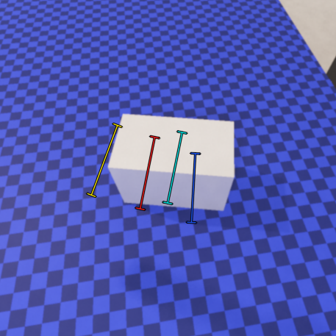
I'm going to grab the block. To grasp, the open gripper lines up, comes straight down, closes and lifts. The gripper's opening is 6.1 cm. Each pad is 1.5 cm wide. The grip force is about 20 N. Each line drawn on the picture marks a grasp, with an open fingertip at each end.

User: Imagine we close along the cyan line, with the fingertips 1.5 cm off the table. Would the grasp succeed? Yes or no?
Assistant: Yes
